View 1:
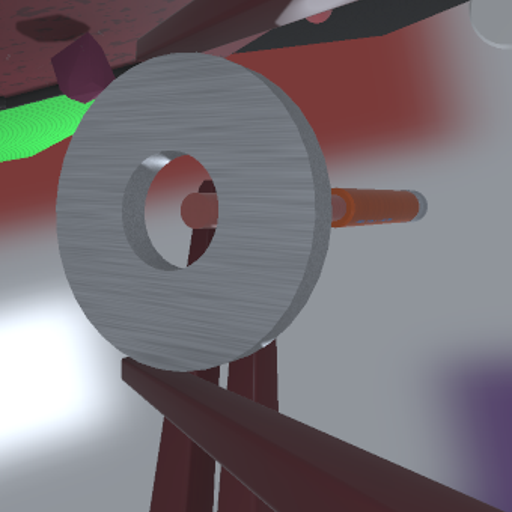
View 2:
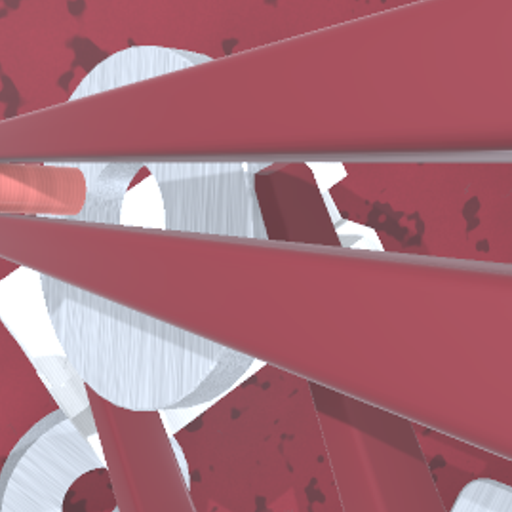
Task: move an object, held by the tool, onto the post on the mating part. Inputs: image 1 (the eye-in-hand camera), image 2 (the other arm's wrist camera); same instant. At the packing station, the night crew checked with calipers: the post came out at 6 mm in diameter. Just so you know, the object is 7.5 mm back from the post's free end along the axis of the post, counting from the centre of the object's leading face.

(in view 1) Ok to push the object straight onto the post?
No. Swing the object's rear end 2° down in the image, pivoting on its leading end. Then slide it straight on.
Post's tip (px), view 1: x=195, y=210
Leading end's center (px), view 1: x=189, y=211
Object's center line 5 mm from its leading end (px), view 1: x=170, y=210
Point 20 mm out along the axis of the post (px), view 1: x=115, y=212
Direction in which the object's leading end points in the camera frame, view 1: [0.59, 0.04, 0.81]
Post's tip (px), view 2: x=74, y=191
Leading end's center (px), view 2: x=122, y=225
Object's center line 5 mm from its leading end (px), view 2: x=154, y=225
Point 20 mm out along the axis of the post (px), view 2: x=203, y=197
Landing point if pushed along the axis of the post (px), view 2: x=72, y=223
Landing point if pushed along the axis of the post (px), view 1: x=215, y=211
